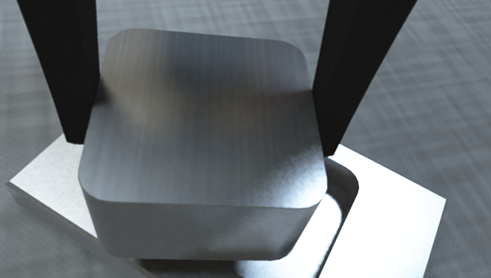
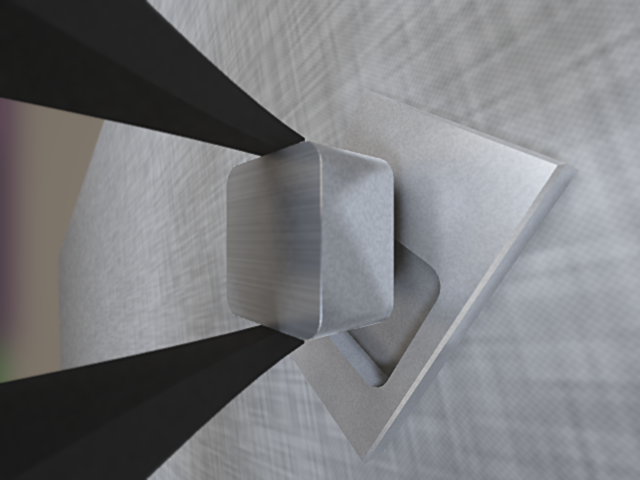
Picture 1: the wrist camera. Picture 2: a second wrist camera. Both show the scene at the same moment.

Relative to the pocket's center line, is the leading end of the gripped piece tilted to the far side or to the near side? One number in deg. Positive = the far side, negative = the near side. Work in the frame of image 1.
0
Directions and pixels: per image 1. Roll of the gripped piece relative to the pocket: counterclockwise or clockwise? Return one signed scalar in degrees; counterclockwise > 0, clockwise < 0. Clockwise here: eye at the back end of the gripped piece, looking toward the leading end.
32
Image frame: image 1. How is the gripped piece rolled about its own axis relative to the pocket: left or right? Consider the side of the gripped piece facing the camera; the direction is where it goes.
right
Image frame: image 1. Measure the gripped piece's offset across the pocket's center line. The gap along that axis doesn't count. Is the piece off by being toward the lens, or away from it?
Toward the lens, 4 mm.
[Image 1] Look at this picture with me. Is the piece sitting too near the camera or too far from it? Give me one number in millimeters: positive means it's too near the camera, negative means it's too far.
+4 mm
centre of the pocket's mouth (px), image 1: [263, 195]
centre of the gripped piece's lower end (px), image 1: [201, 172]
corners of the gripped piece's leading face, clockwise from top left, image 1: [121, 99], [281, 110], [298, 261], [92, 258]
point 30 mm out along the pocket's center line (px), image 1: [289, 120]
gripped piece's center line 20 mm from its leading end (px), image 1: [207, 116]
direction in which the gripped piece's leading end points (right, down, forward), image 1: [-0.14, 0.59, 0.80]
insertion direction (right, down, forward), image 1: [-0.14, 0.59, 0.80]
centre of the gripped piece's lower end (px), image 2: [334, 240]
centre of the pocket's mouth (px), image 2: [360, 293]
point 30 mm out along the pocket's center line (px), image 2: [276, 306]
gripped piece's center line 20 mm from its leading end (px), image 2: [275, 240]
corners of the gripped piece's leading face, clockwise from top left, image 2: [291, 178], [394, 154], [394, 326], [291, 302]
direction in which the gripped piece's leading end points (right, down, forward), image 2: [0.75, 0.00, 0.66]
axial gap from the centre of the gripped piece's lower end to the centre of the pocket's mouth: 10 mm
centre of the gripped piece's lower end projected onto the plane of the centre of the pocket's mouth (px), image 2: [358, 240]
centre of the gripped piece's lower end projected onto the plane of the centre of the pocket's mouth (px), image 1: [199, 194]
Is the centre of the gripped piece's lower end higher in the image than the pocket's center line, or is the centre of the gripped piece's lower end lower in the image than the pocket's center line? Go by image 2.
higher
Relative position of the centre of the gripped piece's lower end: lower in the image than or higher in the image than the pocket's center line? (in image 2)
higher
